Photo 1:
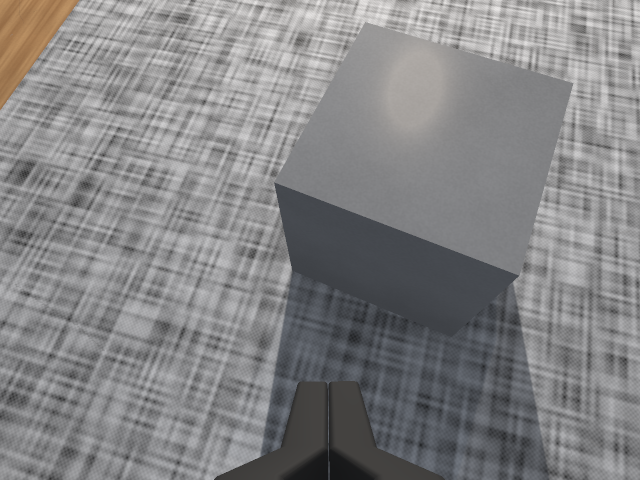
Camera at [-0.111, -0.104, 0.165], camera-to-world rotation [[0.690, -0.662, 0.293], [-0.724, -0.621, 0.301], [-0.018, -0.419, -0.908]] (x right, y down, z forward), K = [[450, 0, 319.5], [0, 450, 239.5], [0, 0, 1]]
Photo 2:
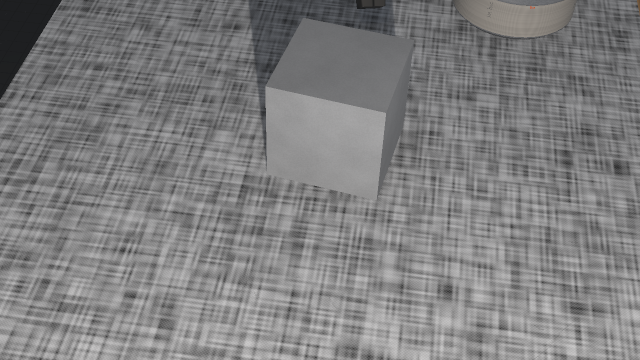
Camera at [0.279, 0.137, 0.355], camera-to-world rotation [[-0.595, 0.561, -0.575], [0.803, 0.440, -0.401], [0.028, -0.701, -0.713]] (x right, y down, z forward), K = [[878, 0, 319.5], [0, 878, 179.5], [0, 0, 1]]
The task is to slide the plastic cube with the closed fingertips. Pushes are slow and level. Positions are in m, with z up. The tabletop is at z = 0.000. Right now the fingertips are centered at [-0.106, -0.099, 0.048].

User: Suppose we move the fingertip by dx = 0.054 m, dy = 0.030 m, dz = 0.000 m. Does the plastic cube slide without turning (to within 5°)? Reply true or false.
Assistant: false
